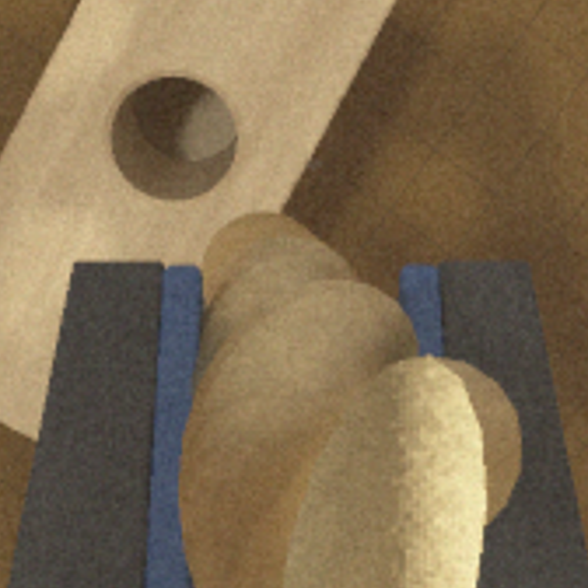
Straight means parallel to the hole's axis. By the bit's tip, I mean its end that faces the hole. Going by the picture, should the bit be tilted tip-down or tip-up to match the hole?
tip-up
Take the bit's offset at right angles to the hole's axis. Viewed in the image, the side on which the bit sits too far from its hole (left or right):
Right
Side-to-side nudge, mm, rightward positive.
-12 mm
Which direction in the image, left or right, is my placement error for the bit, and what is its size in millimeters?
Right, 12 mm
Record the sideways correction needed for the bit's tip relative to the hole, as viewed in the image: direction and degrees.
Right, 3°
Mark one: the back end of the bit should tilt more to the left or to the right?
left
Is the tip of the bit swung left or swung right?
It's swung left.
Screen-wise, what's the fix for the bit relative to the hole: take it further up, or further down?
Take it further up on the screen.
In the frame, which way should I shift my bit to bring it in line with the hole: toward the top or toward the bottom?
top
